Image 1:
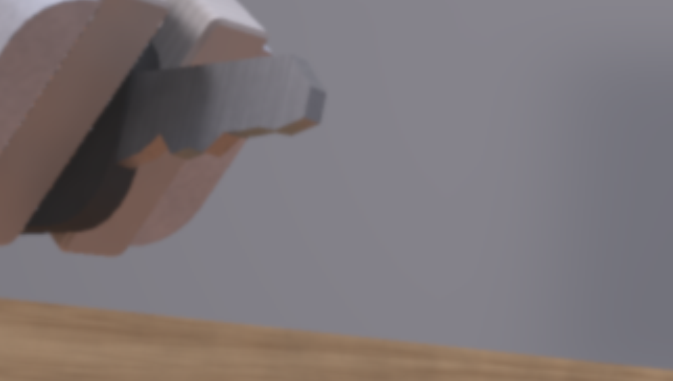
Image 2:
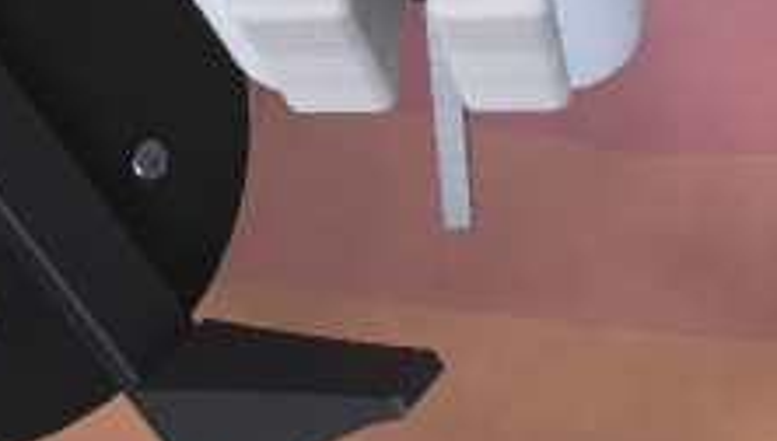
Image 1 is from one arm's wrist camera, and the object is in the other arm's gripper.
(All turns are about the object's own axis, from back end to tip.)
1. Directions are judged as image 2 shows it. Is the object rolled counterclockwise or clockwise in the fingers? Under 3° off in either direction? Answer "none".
counterclockwise
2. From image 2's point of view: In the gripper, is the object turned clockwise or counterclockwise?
counterclockwise
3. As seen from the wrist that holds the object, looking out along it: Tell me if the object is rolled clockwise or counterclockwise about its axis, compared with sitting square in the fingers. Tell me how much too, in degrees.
6° counterclockwise
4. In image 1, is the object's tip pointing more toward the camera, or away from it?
toward
